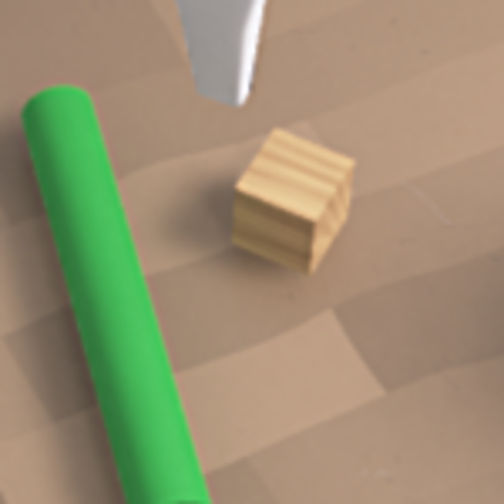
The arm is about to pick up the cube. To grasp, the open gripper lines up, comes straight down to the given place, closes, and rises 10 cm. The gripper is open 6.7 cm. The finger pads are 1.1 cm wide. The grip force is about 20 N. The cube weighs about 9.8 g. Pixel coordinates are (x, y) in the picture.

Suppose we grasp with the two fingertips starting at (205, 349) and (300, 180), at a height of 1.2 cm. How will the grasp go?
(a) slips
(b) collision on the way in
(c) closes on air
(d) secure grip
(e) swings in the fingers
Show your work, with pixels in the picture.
Way in: a finger hits the cube at (287, 144).
Answer: b
